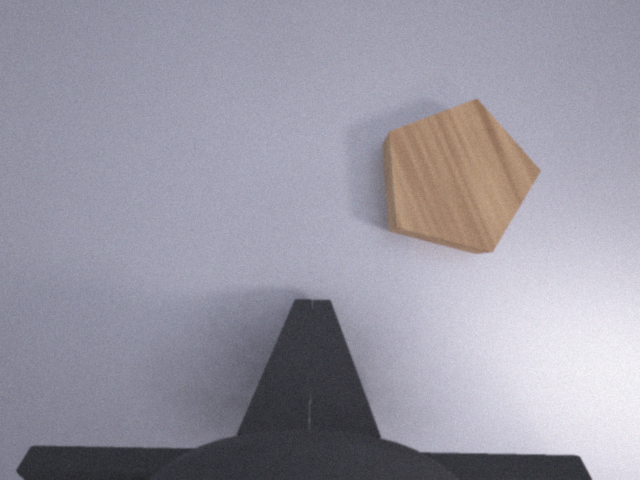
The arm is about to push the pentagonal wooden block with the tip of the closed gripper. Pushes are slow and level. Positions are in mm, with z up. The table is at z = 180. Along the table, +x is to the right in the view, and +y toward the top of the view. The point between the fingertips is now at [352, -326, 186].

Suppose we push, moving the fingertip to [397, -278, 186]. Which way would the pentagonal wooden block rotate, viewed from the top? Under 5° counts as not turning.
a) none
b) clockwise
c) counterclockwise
b

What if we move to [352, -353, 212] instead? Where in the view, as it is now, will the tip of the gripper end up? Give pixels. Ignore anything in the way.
[312, 408]

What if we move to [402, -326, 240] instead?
[527, 330]

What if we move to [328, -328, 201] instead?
[240, 320]
